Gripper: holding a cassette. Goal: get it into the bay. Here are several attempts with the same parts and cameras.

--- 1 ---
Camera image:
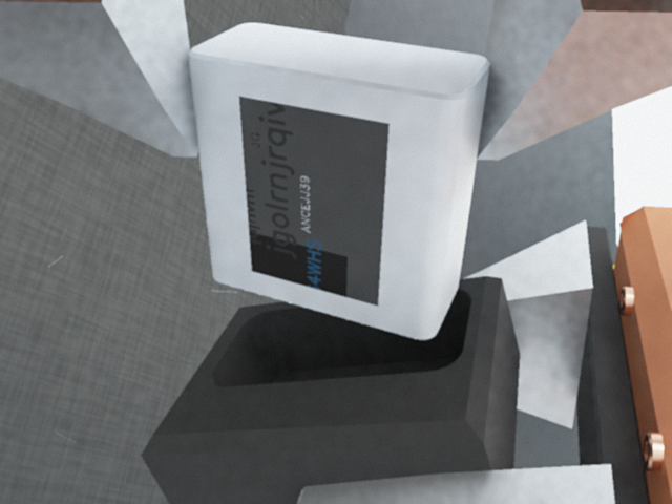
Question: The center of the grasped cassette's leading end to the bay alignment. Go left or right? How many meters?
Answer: left, 0.0027 m
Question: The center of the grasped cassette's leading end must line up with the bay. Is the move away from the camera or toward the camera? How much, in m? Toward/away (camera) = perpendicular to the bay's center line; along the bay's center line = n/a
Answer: toward, 0.0063 m
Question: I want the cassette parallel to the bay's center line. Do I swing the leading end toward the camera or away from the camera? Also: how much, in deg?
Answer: toward, 12 degrees
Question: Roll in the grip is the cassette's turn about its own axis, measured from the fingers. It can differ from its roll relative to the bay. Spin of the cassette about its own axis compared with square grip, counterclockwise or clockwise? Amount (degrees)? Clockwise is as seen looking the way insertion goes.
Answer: clockwise, 24 degrees
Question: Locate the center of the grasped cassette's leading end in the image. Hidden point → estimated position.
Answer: (335, 281)
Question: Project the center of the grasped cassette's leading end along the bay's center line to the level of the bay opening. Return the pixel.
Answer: (347, 314)
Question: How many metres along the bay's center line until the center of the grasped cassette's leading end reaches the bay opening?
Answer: 0.0071 m

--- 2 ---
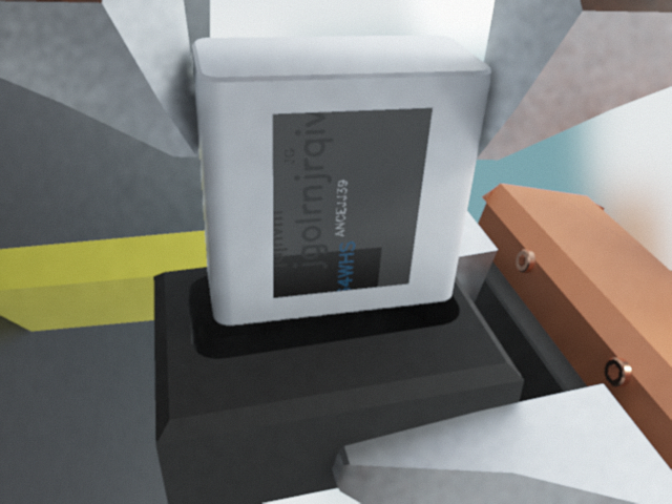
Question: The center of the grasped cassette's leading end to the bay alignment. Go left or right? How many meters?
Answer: left, 0.0011 m
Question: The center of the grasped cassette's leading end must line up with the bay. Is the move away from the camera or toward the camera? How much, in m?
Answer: toward, 0.0035 m
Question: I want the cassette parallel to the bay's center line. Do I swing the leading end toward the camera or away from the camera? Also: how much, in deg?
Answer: 0 degrees
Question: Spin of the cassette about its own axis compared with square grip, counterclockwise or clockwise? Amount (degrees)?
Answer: counterclockwise, 13 degrees
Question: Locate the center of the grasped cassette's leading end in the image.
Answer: (328, 282)
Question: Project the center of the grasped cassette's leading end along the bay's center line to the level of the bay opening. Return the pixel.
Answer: (328, 286)
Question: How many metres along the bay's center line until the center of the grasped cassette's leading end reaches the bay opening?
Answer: 0.0009 m
